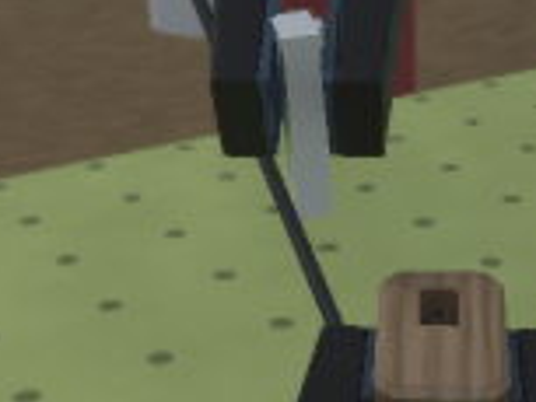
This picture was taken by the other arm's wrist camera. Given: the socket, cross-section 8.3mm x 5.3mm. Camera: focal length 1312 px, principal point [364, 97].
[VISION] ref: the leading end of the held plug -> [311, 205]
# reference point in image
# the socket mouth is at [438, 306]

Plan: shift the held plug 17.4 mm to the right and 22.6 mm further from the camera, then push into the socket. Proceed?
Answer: No. That move goes the wrong way. Tilt the held plug's tail end 3° to the right and 3° nearer to the camera, pivoting on its tip. Twist it 16° clockwise, as seen from its tail end. Move the held plug 17.4 mm to the right and 22.6 mm nearer to the camera. Then slide it straight in.
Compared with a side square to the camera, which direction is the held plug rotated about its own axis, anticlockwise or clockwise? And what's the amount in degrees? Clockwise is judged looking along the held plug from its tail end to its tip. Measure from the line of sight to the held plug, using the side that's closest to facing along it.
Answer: Anticlockwise, 8°
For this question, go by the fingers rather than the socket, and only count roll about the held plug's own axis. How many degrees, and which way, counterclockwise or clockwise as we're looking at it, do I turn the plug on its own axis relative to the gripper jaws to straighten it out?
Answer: 16 degrees clockwise
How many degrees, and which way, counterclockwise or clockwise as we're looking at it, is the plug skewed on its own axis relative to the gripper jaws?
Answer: 16 degrees counterclockwise
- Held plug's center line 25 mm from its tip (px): [297, 50]
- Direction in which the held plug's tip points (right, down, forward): [0.07, 0.91, 0.42]
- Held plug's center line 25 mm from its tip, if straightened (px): [304, 53]
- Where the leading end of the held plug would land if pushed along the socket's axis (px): [312, 216]
